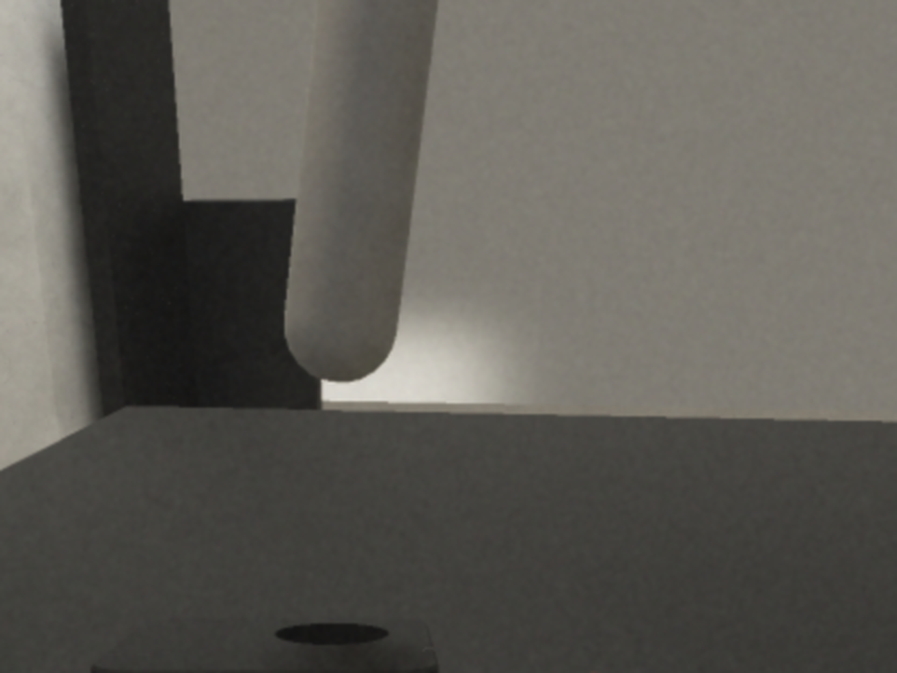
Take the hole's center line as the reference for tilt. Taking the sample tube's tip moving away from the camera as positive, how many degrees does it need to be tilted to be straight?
-4°
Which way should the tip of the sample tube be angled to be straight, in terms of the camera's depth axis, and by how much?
Toward the camera, 4°
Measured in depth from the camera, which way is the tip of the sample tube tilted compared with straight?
Away from the camera
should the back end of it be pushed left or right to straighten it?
left
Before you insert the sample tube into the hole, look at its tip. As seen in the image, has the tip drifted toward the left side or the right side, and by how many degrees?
The left side, 7 degrees
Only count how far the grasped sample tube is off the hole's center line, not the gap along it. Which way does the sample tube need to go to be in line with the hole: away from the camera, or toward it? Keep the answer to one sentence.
It needs to go toward the camera.
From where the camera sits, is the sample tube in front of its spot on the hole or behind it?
behind
